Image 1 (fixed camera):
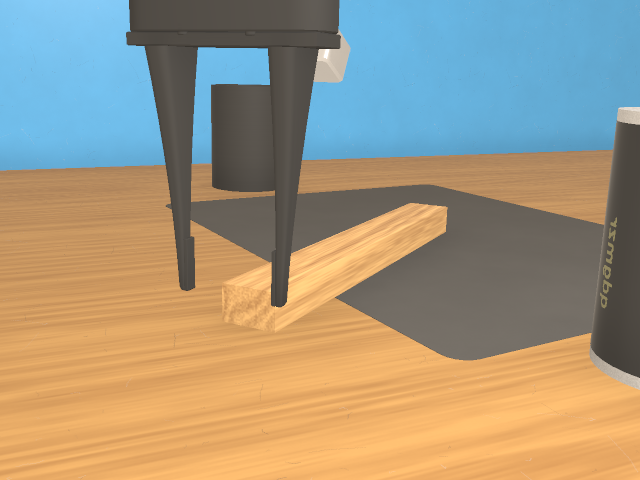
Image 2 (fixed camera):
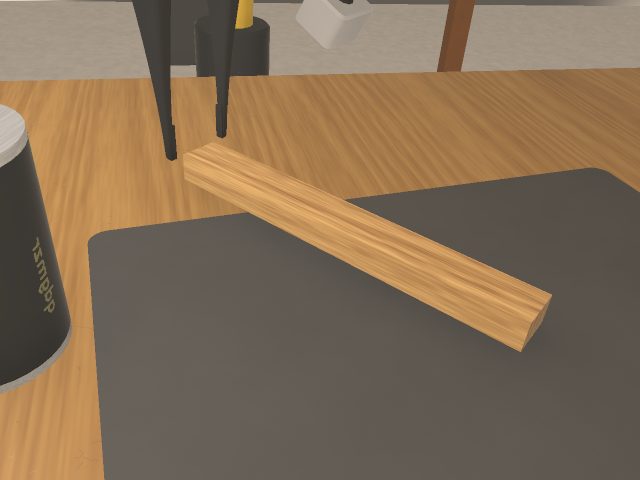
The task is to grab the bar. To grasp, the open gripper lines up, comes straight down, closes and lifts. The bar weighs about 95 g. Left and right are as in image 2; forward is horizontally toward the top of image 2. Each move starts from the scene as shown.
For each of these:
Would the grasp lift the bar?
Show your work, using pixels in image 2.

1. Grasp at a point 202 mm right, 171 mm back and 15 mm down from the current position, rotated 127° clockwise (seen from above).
Open fingertips: (502, 309) and (551, 369)
Their height above the table: 2 mm
Way in: a finger hits the bar at (504, 283).
Answer: No

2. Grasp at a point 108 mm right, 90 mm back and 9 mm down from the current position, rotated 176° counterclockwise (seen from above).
Open fingertips: (322, 247) and (367, 218)
Their height above the table: 8 mm
Way in: clear.
The fingers overlap it by 12 mm from their tips.
Width at the pads: 30 mm
Once gripped, the pads press on it head-on.
Weight: about 95 g
Center of mass: (340, 228), 4 mm horizontally from the middle of where it's gripped
The pads can hold that.
Answer: Yes

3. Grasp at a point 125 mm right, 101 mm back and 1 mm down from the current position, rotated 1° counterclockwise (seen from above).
Open fingertips: (355, 251) and (392, 218)
Their height above the table: 16 mm
Way in: clear.
The fingers overlap it by 4 mm from their tips.
Width at the pads: 30 mm
Once gripped, the pads press on it head-on.
Weight: about 95 g
Center of mass: (340, 228), 24 mm horizontally from the middle of where it's gripped
The pads can hold that.
Answer: Yes

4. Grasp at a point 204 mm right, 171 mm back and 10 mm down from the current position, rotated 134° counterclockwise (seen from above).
Open fingertips: (490, 334) and (571, 329)
Their height above the table: 6 mm
Way in: clear.
The fingers overlap it by 14 mm from their tips.
They meet a corner or a slope.
That's too steep for friction to hold.
Answer: No

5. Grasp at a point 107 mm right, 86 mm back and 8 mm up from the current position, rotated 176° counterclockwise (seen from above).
Open fingertips: (322, 221) and (367, 194)
Their height above the table: 25 mm
Way in: clear.
Between the pads: nothing. They close 5 mm short of it.
Answer: No

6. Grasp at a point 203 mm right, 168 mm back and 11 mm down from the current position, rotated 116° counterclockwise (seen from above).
Open fingertips: (483, 321) and (571, 336)
Their height above the table: 5 mm
Way in: a finger hits the bar at (489, 304).
Answer: No
